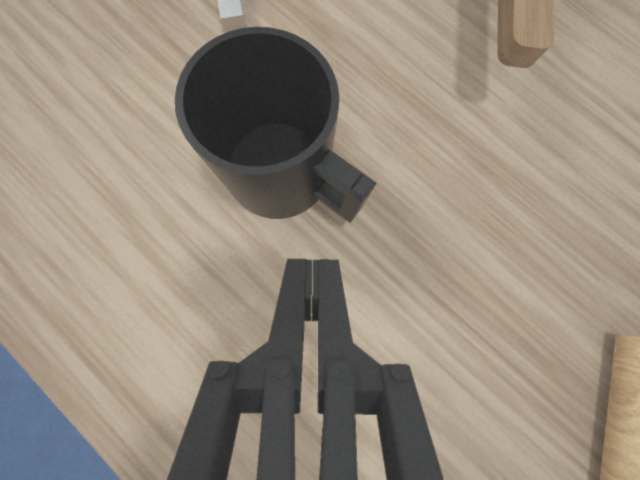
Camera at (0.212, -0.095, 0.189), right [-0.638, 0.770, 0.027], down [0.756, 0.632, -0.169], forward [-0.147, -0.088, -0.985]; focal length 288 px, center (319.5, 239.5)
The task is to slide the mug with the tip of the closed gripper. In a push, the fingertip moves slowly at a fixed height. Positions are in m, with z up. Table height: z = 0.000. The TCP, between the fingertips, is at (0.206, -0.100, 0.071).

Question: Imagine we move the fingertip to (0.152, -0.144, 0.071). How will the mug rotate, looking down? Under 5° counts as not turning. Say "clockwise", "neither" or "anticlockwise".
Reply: anticlockwise
